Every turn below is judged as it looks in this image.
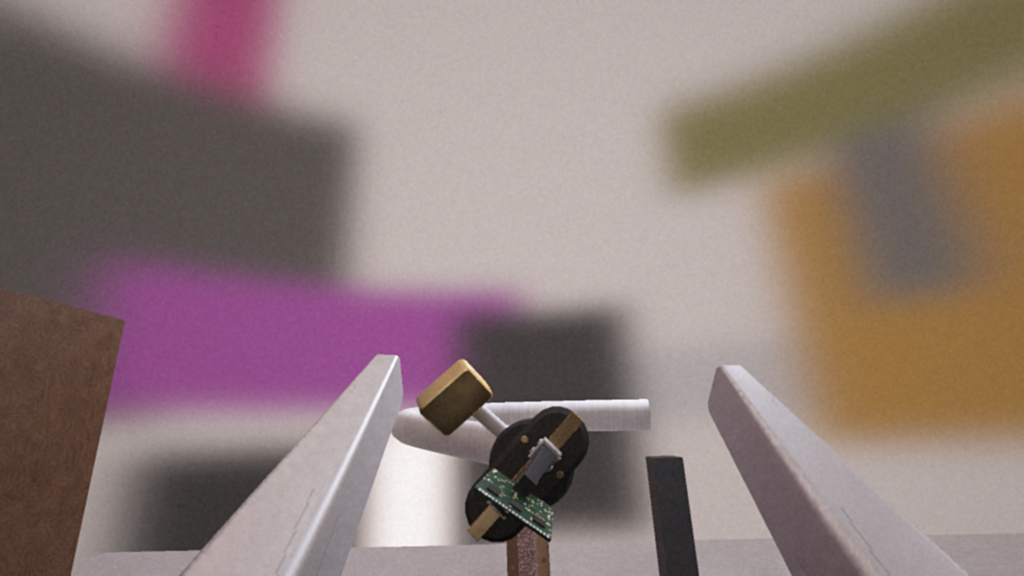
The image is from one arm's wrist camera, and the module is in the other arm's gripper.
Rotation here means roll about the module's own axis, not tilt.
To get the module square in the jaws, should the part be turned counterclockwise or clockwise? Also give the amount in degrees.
clockwise, 12°
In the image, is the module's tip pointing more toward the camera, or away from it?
toward
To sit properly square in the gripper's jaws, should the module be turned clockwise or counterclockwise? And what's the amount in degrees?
clockwise, 12°
